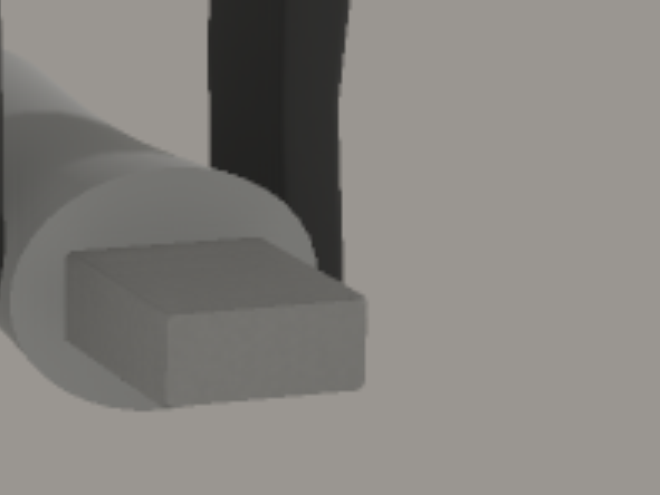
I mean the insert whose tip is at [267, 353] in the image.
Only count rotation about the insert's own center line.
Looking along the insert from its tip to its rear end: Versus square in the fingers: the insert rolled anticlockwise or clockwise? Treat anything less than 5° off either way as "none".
Anticlockwise
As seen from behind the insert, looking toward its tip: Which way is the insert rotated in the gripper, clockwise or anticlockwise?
Clockwise
